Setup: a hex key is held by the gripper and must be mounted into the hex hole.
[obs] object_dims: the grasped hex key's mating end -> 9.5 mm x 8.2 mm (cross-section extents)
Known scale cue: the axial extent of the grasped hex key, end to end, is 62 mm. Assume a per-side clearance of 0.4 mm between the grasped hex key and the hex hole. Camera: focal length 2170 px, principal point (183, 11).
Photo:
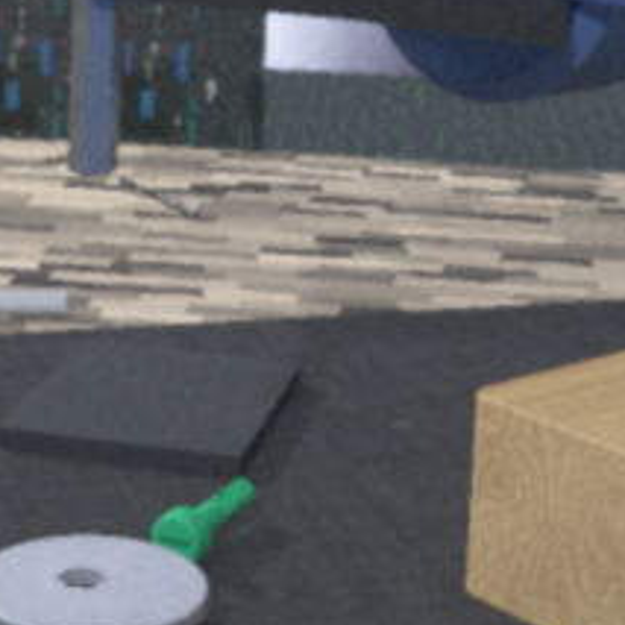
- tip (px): (92, 172)
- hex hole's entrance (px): (82, 577)
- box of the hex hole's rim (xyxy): [56, 567, 107, 588]
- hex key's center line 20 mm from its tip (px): (96, 68)
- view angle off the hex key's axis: 76.8°
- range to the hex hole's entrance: 43.5 cm
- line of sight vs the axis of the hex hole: 66.1°
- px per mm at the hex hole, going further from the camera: 2.2
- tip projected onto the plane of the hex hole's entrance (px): (81, 572)

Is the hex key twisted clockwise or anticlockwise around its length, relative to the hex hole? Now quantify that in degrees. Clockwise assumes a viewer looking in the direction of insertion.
Hard to tell from this view: somewhere between 4.0° clockwise and 24.0° anticlockwise. A closer look or another angle would help.

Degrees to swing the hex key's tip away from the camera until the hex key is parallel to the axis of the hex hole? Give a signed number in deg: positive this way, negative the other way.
+0.4

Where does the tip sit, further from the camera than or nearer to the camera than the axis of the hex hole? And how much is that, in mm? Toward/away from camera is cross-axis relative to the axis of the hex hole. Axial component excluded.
further, 2.5 mm

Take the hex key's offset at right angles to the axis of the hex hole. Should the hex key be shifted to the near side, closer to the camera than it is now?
Yes
